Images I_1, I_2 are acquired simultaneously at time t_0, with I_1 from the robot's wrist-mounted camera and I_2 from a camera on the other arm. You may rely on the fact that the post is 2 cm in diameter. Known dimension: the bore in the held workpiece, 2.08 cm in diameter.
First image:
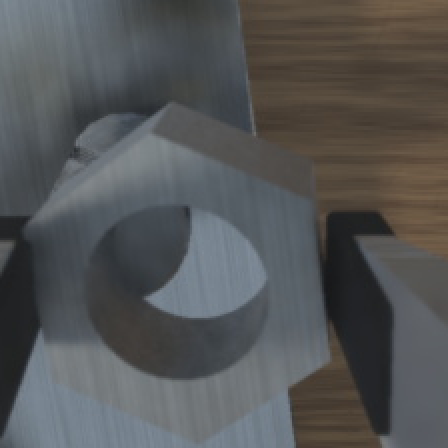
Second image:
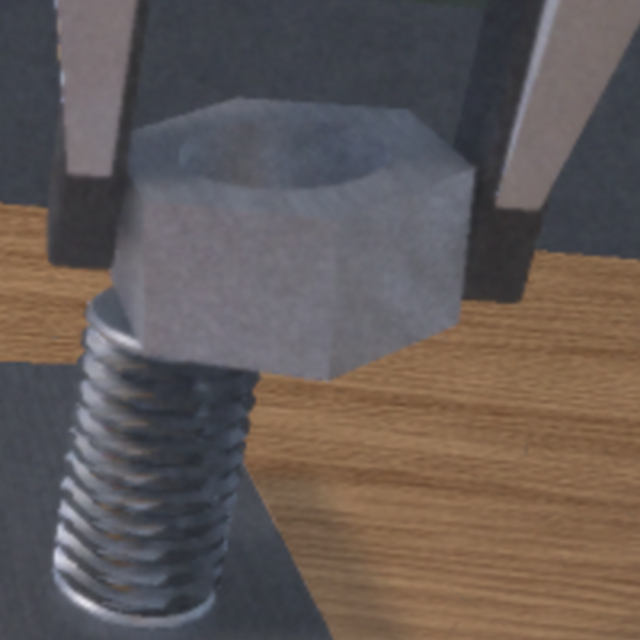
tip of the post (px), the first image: (115, 234)
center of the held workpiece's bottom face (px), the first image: (194, 242)
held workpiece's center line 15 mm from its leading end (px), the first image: (177, 287)
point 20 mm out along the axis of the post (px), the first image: (103, 290)
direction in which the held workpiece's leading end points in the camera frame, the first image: [0.15, -0.23, 0.96]
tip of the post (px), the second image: (176, 314)
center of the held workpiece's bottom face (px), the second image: (275, 303)
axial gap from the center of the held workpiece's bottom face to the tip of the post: 2 mm
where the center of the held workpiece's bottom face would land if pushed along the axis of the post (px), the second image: (272, 323)
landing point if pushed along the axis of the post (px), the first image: (193, 236)
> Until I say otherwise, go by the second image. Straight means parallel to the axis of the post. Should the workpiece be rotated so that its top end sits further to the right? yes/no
yes
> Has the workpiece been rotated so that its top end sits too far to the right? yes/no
no
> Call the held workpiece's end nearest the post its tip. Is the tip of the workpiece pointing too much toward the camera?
No
